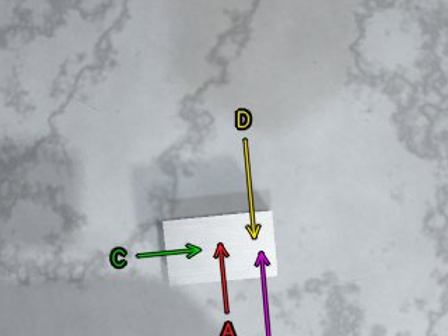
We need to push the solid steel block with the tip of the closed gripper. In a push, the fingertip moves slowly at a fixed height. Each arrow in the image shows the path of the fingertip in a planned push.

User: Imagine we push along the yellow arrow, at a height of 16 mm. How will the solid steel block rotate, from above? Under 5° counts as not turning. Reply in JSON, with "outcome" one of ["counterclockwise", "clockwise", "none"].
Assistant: {"outcome": "clockwise"}
